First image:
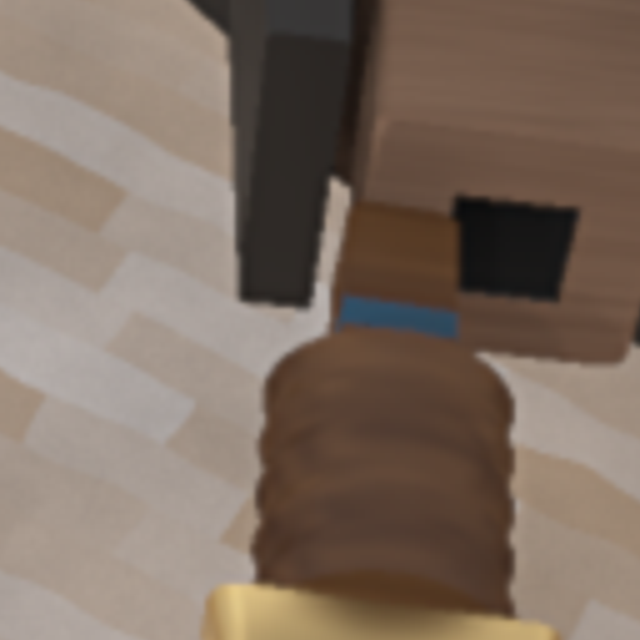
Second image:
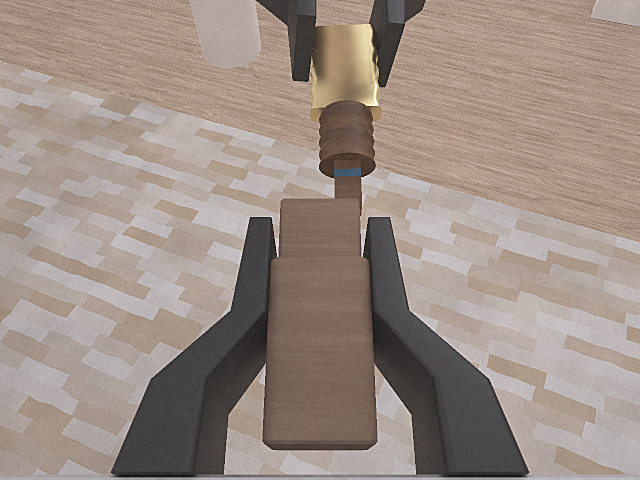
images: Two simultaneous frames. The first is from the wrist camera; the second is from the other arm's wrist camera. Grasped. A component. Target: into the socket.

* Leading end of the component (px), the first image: (393, 235)
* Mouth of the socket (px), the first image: (507, 250)
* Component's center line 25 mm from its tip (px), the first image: (382, 591)
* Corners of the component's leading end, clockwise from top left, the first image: (361, 199), (440, 211), (425, 271), (348, 259)
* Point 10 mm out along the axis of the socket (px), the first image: (508, 383)
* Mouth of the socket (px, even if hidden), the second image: (320, 216)
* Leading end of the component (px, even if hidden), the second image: (348, 215)
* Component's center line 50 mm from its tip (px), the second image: (344, 48)
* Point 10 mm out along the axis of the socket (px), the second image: (320, 177)
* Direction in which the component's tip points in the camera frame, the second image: [0.00, 0.90, -0.43]
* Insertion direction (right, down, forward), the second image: [0.00, 0.90, -0.43]
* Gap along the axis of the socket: 0.2 mm
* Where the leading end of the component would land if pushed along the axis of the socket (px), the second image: (348, 215)
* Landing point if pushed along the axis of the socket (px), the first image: (393, 233)
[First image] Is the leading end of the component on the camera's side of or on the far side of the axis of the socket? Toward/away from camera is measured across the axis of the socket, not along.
Camera's side
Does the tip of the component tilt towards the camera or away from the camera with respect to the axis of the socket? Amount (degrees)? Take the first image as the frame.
0 degrees
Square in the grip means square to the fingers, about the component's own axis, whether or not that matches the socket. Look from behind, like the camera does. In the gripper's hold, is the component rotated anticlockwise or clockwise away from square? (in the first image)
It's rotated clockwise by 9 degrees.
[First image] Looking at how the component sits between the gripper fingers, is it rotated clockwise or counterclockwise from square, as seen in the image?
Clockwise
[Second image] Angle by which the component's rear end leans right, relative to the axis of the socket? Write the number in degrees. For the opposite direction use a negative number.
0
